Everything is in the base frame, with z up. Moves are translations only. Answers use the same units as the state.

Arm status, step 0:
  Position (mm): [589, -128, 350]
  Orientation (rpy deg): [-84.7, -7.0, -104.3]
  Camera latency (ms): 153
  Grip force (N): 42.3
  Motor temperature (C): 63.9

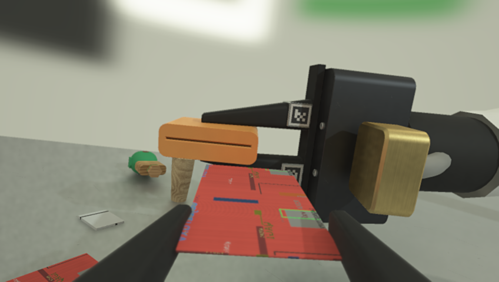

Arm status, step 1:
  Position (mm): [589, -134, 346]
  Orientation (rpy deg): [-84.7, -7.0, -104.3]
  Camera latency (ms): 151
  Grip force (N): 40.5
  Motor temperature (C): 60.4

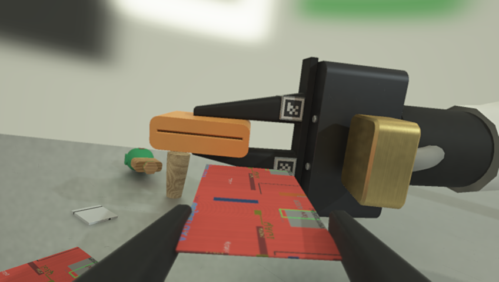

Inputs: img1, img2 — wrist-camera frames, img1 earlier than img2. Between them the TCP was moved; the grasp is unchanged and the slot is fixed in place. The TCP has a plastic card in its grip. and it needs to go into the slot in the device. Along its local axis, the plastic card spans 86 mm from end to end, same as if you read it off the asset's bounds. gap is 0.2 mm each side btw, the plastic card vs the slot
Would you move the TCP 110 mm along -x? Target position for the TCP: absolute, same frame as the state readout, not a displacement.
[479, -134, 346]
